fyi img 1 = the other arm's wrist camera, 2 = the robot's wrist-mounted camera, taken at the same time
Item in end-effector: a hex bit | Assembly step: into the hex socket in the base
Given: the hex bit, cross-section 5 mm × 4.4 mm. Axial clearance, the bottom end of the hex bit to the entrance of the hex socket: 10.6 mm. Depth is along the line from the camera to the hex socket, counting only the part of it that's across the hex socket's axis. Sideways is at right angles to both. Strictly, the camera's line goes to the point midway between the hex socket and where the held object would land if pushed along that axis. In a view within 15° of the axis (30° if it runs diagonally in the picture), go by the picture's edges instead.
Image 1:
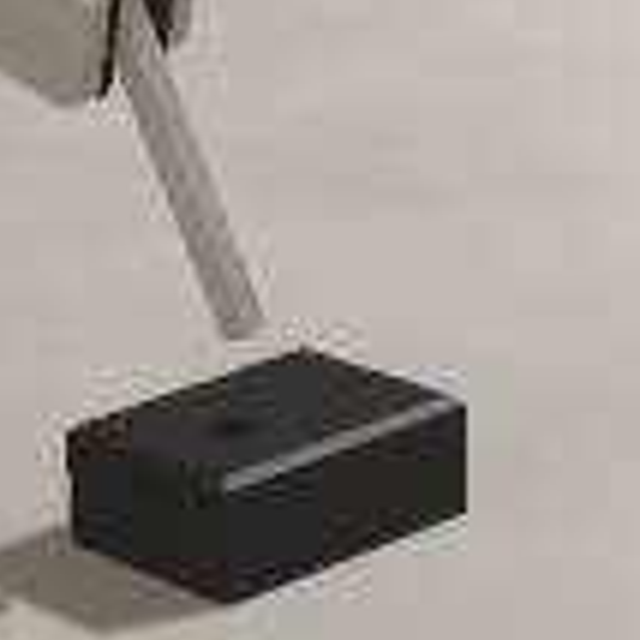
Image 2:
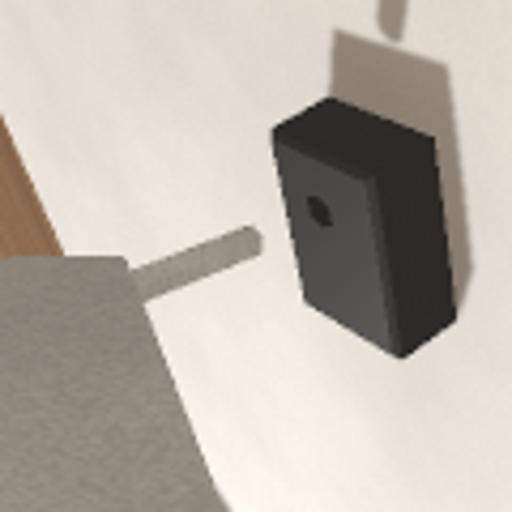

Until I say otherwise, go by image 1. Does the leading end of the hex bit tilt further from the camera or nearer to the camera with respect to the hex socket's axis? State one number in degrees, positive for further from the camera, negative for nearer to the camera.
4
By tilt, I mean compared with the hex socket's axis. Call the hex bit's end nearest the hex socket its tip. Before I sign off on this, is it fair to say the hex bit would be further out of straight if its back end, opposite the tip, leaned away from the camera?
No
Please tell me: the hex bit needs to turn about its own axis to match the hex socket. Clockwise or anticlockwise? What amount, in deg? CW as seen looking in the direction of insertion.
Can't tell exactly from this view: probably between 14° clockwise and 15° anticlockwise. A closer look or another angle would help.
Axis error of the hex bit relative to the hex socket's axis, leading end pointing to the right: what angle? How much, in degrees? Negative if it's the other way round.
18
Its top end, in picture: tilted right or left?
left
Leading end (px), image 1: (244, 330)
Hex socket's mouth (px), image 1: (231, 428)
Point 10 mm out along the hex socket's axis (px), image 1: (228, 330)
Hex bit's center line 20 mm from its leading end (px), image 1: (172, 144)
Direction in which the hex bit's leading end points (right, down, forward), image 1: [0.37, 0.88, 0.31]
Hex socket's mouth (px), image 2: (319, 211)
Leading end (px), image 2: (253, 240)
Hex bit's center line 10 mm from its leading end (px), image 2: (202, 260)
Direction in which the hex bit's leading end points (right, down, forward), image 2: [0.80, -0.21, 0.56]
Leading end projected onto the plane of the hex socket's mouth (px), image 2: (309, 206)
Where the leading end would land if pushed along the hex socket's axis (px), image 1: (248, 434)
